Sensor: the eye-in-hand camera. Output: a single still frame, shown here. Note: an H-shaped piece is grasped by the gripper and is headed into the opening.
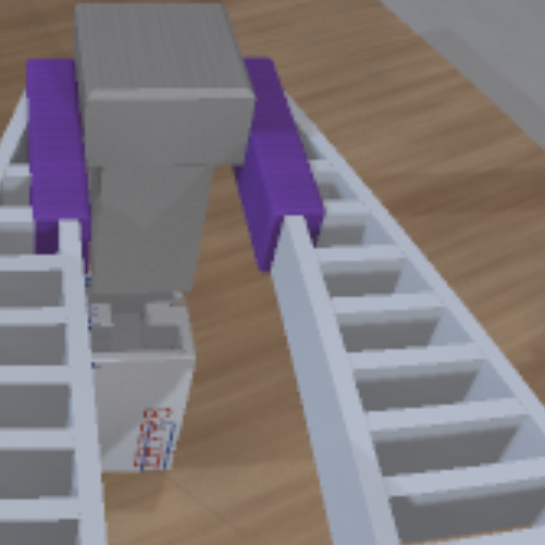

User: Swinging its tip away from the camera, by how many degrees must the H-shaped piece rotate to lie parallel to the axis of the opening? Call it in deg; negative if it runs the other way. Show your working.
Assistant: If it were straight, the H-shaped piece would be seen about 43° from end-on
It's seen about 43° from end-on
Its rear end leans 43 - 43 = 0°
So: 0
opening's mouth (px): x=130, y=312
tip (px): x=136, y=256
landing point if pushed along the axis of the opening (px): x=129, y=312
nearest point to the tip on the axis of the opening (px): x=137, y=256
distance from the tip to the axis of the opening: 0.1 mm
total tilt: 0°
